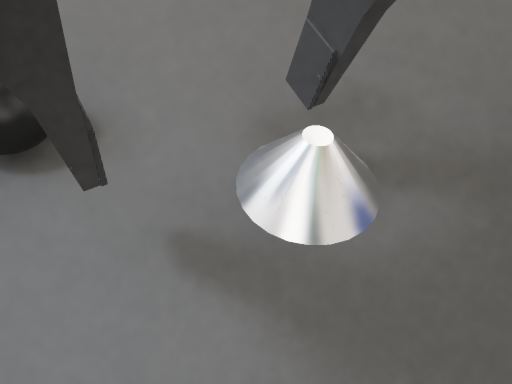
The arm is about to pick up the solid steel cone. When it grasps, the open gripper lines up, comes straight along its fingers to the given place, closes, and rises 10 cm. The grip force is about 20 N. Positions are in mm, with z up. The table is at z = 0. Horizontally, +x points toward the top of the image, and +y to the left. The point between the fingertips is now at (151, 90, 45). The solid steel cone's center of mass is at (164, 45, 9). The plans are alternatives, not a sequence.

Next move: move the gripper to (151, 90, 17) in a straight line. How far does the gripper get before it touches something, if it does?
About 12 mm

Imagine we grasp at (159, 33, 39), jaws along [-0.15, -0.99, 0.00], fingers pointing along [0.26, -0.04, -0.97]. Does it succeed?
No.

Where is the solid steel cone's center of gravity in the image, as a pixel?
(310, 171)
